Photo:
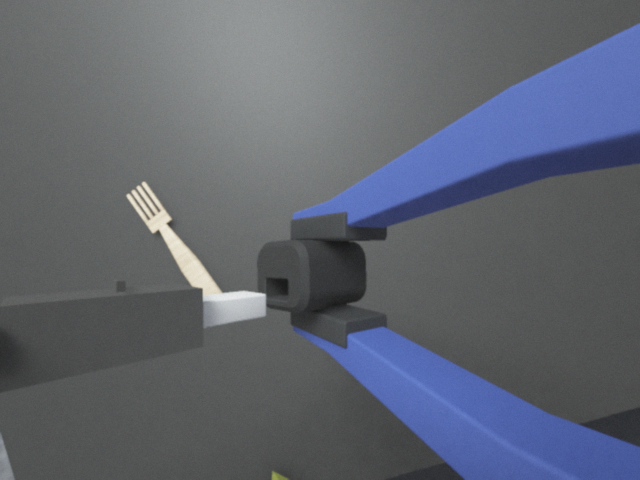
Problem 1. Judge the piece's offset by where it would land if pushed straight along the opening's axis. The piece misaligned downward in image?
Yes

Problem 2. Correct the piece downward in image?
No

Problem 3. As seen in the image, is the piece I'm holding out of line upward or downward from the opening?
downward

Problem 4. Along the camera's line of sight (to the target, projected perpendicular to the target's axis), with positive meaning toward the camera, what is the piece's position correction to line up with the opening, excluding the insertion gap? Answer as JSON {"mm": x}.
{"mm": -3.2}

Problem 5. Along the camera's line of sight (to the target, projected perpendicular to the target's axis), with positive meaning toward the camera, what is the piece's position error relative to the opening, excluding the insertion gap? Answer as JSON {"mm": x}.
{"mm": 3.2}
